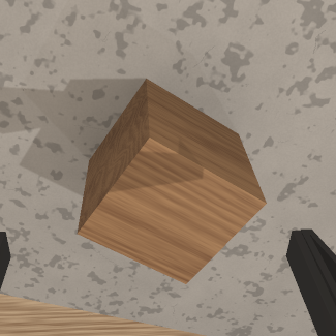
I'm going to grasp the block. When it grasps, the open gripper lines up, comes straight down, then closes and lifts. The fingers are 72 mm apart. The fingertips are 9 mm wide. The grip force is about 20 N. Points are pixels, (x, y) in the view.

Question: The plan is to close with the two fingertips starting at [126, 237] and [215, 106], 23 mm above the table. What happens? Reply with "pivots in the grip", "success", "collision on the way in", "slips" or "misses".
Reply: success
